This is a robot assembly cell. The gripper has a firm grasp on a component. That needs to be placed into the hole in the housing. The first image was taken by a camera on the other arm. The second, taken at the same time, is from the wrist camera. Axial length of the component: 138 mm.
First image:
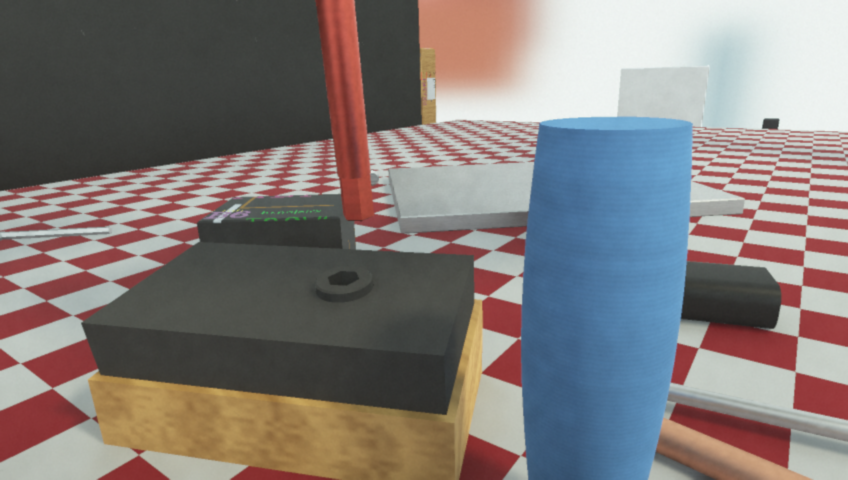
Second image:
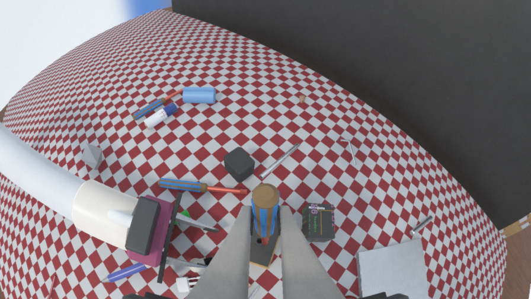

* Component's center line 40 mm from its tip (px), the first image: (337, 25)
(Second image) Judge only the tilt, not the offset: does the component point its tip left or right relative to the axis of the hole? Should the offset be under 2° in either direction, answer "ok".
ok
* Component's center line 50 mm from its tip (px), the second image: (265, 233)
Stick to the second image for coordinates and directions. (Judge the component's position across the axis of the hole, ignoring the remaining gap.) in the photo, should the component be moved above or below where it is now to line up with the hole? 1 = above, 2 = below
1
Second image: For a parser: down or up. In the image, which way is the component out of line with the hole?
down
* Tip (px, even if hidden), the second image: (265, 242)
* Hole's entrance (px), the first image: (343, 278)
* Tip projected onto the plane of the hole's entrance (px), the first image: (364, 262)
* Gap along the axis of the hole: 12 mm
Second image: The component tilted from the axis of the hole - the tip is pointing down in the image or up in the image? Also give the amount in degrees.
0°
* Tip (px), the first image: (358, 216)
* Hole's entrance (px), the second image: (259, 240)
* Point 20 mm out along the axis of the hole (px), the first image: (332, 192)
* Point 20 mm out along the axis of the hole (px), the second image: (258, 237)
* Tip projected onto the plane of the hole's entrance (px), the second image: (265, 244)
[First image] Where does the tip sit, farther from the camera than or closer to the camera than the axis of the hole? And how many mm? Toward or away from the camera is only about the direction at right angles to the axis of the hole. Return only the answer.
Farther, 6 mm
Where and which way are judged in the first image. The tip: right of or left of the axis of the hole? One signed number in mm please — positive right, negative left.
5
